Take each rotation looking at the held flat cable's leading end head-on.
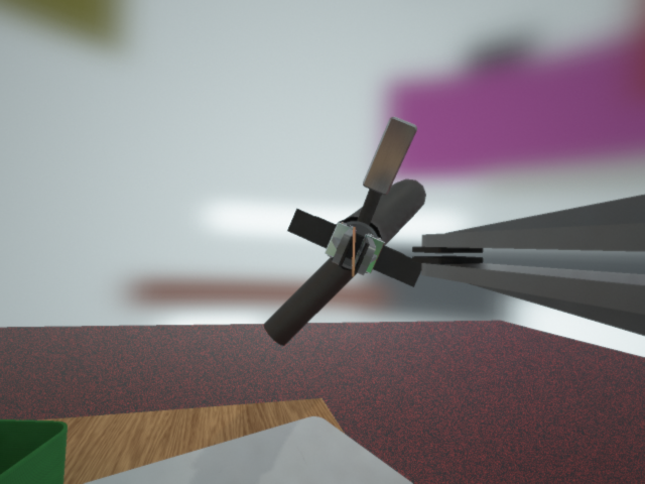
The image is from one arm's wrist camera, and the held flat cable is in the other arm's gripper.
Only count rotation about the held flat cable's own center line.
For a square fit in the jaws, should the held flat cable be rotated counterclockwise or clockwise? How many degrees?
23 degrees clockwise
